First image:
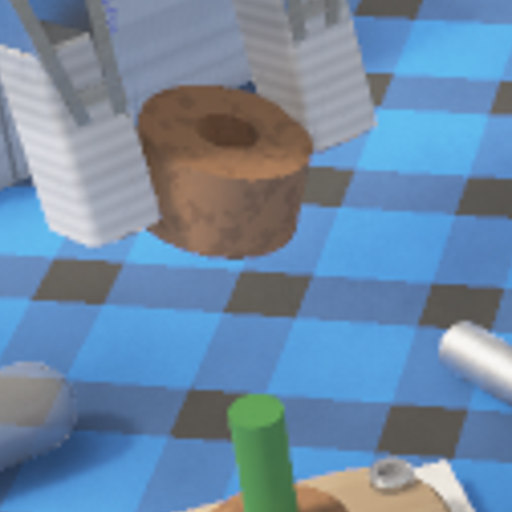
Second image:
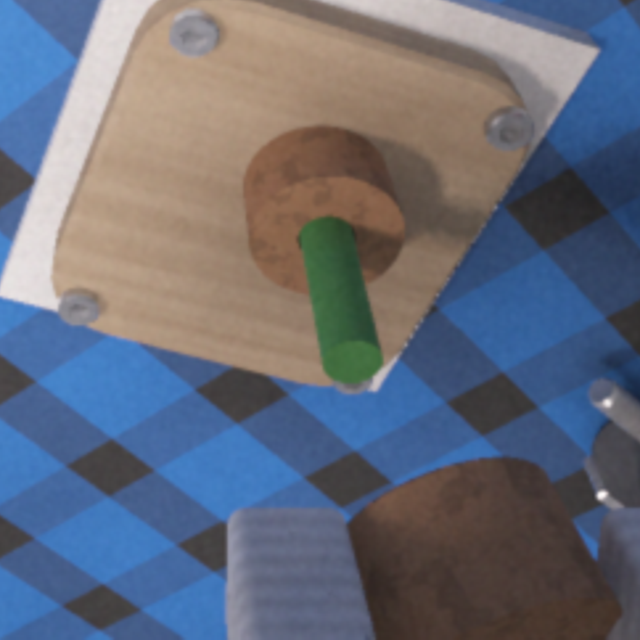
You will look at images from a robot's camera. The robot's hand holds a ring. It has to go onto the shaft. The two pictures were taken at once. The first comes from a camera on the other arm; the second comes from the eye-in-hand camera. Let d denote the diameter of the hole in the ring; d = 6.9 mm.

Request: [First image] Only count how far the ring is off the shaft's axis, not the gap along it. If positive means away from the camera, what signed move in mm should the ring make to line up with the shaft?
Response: -7.5 mm
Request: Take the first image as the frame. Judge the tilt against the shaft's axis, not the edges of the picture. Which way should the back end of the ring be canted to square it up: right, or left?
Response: It should be canted left.
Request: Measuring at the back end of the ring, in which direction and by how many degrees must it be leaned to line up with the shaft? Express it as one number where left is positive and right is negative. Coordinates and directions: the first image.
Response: +16°
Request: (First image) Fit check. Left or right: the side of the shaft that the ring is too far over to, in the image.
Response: Left
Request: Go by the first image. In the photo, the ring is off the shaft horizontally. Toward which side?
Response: The left side
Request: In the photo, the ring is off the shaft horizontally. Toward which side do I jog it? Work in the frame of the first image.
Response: The right side
